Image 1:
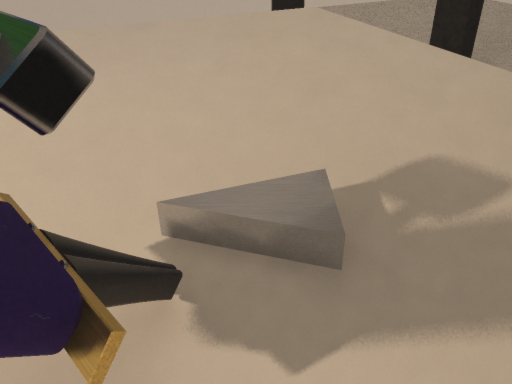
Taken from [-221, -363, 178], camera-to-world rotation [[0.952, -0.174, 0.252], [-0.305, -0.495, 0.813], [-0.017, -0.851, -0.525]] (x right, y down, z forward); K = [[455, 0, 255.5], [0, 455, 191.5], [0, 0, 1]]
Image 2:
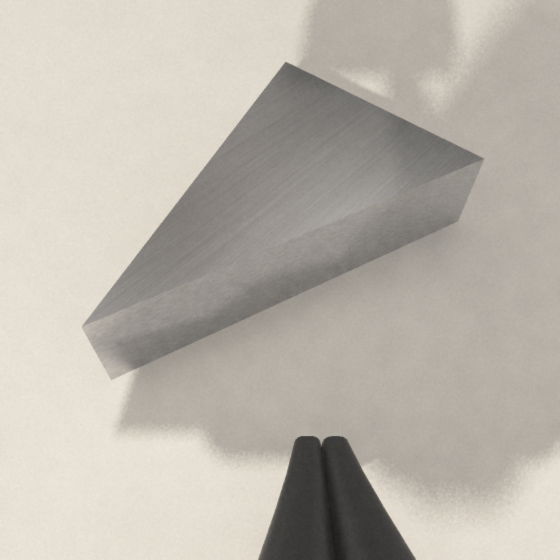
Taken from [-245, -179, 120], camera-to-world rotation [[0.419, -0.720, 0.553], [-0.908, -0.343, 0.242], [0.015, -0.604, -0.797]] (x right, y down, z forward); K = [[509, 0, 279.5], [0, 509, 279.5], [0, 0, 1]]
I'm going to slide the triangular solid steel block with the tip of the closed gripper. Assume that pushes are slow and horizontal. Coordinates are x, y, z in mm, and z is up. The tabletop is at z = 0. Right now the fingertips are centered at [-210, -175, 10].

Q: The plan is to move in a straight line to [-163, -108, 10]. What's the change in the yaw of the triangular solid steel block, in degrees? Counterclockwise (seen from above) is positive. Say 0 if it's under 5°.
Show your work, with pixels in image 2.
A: The push goes from [319, 466] to [170, 222].
In image 2, it goes mostly up.
The center of mass is at [298, 195]. Projected to the push's height, it's at [298, 203].
The push's line passes left of the center of mass.
Pushing up, left of the center of mass, turns it clockwise.
Answer: -35
